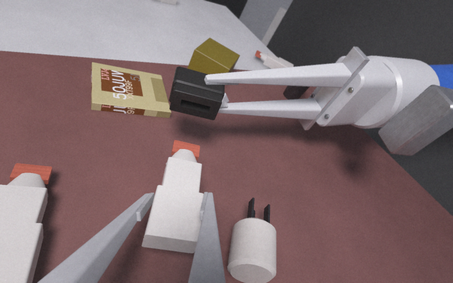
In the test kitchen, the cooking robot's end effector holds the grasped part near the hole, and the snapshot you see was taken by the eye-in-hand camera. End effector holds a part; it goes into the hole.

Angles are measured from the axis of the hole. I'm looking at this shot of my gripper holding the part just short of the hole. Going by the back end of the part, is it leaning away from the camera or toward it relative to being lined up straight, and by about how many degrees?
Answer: Toward the camera, 2°
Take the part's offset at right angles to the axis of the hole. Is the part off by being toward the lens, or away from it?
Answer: Away from the lens, 14.9 mm.
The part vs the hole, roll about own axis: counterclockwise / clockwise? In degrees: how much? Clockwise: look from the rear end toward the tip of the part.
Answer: Clockwise, 1 degree
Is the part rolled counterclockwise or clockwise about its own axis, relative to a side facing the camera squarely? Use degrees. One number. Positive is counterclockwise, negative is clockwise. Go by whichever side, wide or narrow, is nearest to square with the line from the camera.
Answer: -7
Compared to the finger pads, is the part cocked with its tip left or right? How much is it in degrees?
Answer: Right, 2 degrees
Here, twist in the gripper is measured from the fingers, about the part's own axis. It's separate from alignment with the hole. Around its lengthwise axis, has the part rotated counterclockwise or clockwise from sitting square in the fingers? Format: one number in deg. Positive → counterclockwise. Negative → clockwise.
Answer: -20
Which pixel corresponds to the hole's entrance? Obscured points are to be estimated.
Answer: (195, 106)
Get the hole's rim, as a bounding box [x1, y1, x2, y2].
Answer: [179, 99, 210, 113]
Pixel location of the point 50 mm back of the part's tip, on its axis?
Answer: (175, 215)
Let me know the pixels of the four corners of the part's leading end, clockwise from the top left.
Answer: (175, 139), (199, 145), (198, 148), (173, 143)
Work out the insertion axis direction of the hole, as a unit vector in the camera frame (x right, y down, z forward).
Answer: [0.02, -0.78, 0.63]
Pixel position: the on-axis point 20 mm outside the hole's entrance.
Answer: (192, 128)
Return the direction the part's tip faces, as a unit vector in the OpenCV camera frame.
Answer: [0.02, -0.76, 0.65]
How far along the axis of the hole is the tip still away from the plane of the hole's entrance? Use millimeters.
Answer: 21.4 mm
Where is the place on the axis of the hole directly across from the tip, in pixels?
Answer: (192, 130)
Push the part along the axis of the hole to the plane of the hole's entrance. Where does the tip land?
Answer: (190, 120)
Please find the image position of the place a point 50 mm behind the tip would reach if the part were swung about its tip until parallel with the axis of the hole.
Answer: (176, 216)
